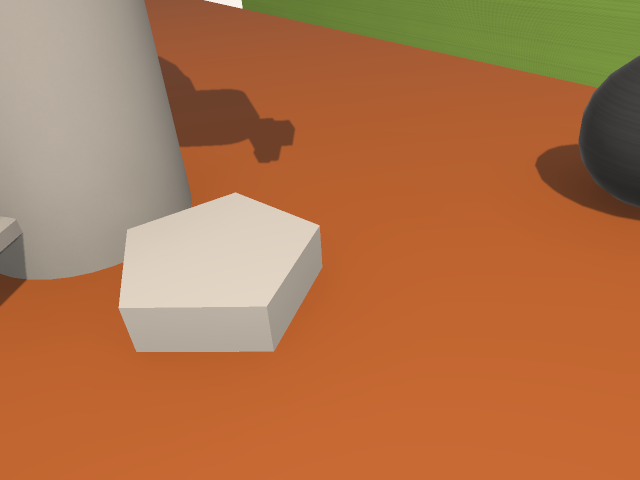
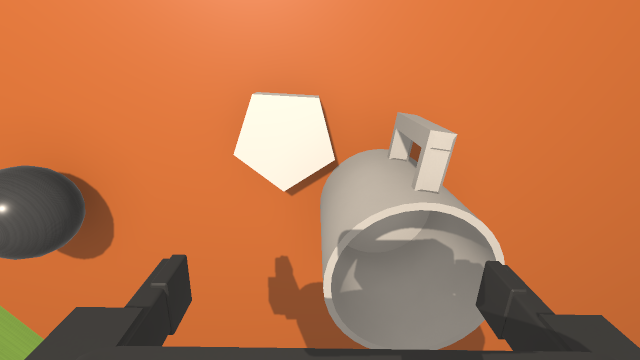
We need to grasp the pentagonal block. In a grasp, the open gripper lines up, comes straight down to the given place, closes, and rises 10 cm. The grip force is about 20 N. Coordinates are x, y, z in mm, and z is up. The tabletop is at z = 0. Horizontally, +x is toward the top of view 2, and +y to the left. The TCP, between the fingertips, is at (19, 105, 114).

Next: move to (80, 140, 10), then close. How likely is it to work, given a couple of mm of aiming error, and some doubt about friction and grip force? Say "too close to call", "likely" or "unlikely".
too close to call

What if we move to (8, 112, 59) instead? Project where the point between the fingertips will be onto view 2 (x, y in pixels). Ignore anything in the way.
(315, 234)

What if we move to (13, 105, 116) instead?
(336, 297)

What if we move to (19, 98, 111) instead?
(354, 275)

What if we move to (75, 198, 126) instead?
(4, 139)
